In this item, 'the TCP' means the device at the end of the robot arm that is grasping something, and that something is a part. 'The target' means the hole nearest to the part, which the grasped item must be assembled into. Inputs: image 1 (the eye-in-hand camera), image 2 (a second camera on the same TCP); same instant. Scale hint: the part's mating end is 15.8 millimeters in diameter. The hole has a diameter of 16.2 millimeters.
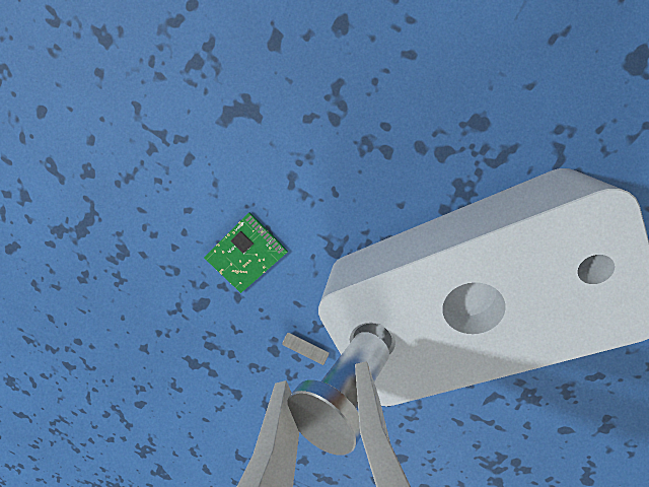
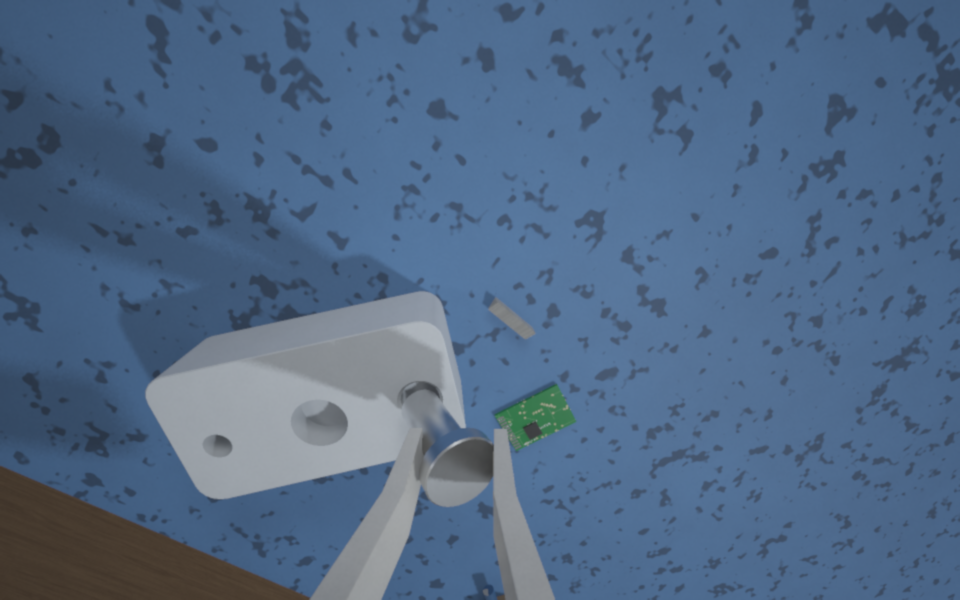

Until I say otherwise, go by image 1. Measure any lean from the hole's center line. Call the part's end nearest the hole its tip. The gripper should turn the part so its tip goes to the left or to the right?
So the tip goes to the left.
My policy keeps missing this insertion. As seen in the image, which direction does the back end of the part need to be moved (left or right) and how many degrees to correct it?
Right, 22 degrees
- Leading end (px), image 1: (371, 347)
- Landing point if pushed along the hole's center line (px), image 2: (420, 400)
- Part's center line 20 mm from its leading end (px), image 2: (438, 435)
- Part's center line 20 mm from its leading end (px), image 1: (348, 380)
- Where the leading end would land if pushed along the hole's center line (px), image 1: (372, 341)
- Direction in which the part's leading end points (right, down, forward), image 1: [0.52, -0.42, 0.75]
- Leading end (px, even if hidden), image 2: (419, 406)
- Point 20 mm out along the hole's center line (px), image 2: (418, 431)
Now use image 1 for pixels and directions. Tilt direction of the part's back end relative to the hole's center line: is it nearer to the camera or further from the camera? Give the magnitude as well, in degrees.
Further, 6°
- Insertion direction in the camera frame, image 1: [0.17, -0.38, 0.91]
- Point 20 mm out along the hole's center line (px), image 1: (369, 374)
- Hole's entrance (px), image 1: (372, 341)
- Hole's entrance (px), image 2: (420, 400)
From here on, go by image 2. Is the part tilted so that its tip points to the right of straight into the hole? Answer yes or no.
no
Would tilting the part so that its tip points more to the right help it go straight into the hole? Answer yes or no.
yes
